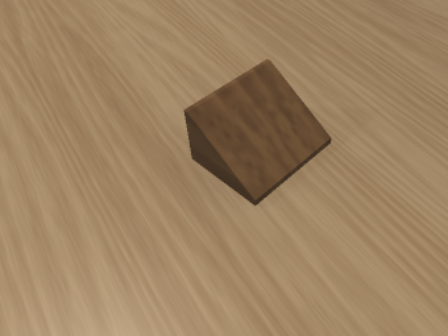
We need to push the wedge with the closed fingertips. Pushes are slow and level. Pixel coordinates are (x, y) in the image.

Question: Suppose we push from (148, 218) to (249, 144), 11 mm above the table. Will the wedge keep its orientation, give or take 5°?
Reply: No.
